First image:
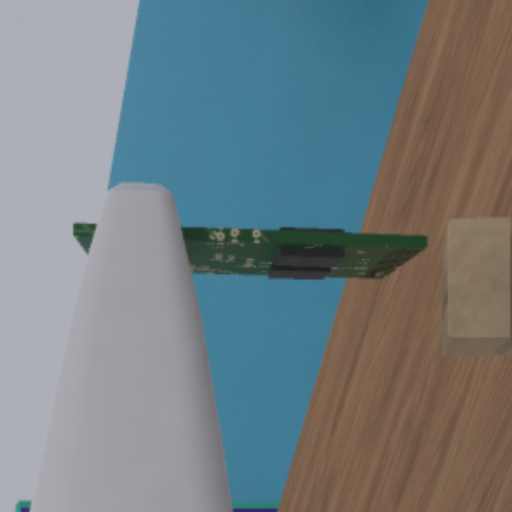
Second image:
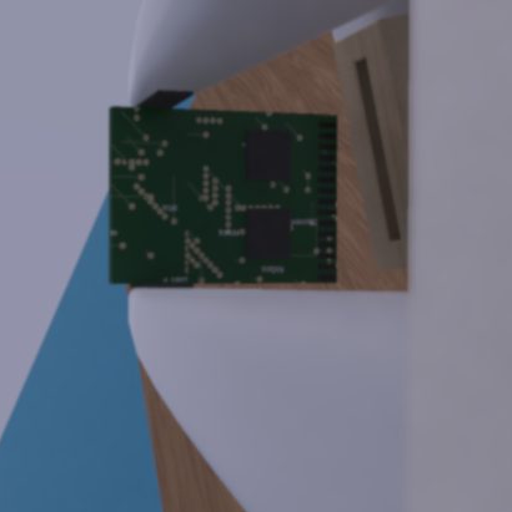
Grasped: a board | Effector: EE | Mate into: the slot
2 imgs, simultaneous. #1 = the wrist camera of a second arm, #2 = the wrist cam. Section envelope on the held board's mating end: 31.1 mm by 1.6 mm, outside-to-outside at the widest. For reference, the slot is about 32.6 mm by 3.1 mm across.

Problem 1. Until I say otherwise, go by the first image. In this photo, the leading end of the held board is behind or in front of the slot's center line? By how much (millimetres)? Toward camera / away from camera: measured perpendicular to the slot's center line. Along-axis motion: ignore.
7.6 mm behind
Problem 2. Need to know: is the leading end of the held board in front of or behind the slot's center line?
Behind
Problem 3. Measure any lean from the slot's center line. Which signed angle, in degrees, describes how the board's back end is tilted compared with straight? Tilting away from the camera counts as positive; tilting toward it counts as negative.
-12°
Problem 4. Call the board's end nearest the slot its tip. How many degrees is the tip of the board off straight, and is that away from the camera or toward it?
12°, away from the camera
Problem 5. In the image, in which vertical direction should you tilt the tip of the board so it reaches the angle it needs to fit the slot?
Up
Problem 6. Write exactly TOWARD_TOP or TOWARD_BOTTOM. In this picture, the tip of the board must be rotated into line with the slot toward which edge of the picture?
TOWARD_TOP
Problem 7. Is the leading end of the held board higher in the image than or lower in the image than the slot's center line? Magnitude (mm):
5.3 mm higher
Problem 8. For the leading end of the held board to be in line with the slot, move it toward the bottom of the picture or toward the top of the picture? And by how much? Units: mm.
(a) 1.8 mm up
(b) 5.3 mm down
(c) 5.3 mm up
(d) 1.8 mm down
b
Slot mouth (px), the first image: (444, 298)
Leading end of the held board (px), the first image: (403, 259)
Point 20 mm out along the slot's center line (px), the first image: (295, 299)
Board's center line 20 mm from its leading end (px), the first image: (260, 254)
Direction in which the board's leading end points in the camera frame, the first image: [0.99, 0.01, 0.14]
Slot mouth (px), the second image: (376, 151)
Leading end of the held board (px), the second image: (335, 199)
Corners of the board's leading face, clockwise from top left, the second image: (333, 116), (338, 114), (337, 283), (332, 283)
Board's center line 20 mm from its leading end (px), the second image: (234, 197)
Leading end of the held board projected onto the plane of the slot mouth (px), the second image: (361, 193)
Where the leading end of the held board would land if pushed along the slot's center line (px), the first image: (443, 259)
